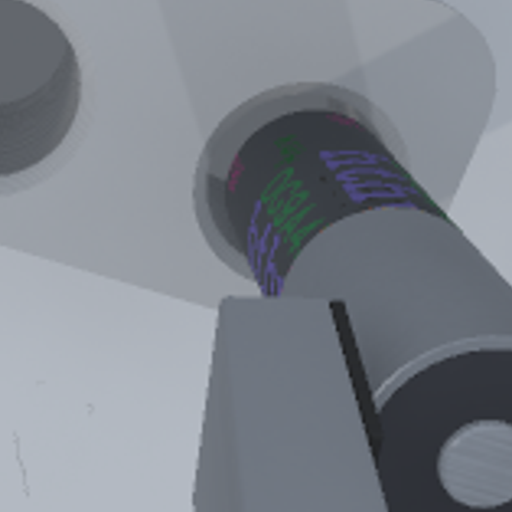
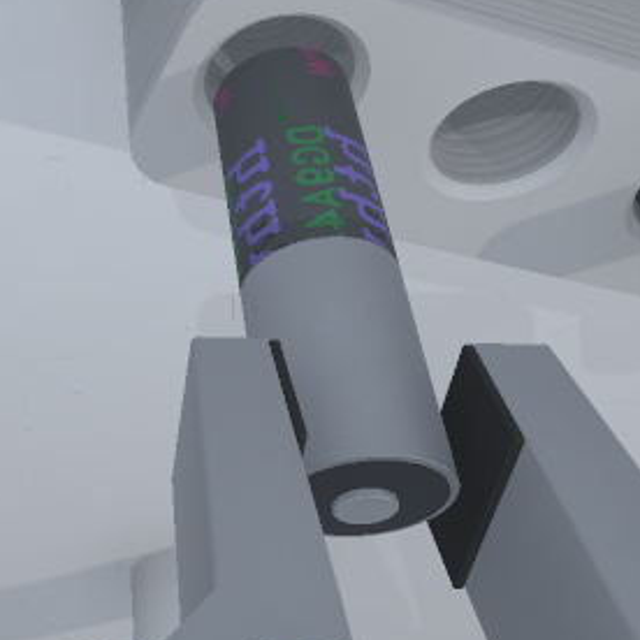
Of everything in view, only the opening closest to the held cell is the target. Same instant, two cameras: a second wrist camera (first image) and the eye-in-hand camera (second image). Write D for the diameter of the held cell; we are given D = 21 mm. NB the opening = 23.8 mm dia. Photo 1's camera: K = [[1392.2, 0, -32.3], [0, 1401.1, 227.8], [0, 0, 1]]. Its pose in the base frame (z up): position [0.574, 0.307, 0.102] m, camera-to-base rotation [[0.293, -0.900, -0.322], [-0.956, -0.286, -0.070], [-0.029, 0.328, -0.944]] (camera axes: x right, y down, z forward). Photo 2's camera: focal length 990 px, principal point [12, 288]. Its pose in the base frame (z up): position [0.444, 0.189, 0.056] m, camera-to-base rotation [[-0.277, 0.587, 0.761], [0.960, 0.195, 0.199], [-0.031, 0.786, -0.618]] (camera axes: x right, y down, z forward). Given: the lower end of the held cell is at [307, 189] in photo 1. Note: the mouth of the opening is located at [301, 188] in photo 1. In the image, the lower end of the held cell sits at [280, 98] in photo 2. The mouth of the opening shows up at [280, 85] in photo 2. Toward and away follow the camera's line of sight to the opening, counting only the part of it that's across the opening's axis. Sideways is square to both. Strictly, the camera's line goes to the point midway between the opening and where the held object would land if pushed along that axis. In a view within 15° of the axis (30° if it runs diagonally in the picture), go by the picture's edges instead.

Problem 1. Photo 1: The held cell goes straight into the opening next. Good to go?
Yes. It's lined up and straight, so slide it straight in.
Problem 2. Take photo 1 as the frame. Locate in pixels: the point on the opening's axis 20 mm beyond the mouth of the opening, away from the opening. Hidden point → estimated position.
[336, 241]
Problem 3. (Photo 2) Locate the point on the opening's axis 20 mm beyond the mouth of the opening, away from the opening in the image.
[298, 174]
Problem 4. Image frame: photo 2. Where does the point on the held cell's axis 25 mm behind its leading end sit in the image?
[304, 214]
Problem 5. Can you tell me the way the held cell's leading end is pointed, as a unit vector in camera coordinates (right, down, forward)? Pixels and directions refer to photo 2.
[0.03, -0.79, 0.62]
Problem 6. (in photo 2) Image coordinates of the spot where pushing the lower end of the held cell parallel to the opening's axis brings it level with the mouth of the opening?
[277, 88]
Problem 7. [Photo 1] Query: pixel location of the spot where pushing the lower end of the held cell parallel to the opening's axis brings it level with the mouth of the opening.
[304, 184]
